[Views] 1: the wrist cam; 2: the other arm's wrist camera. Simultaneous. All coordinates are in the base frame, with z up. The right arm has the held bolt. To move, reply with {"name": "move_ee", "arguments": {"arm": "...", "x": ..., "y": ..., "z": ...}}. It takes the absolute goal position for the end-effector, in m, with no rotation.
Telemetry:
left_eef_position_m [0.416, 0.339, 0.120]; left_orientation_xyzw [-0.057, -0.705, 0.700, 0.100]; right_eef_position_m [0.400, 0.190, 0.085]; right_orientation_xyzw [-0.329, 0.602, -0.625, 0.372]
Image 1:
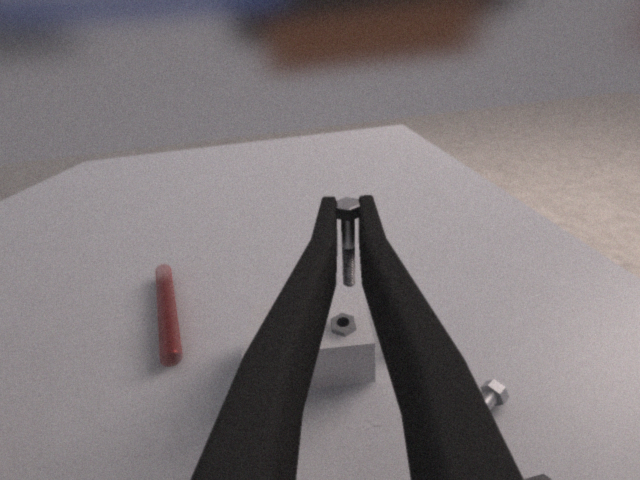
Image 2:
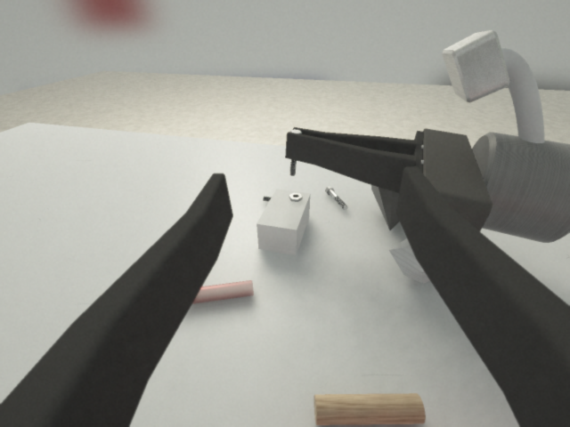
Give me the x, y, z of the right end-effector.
[0.400, 0.190, 0.085]
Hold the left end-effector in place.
{"name": "move_ee", "arguments": {"arm": "left", "x": 0.416, "y": 0.339, "z": 0.120}}
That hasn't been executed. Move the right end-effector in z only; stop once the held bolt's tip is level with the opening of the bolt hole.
{"name": "move_ee", "arguments": {"arm": "right", "x": 0.400, "y": 0.190, "z": 0.065}}
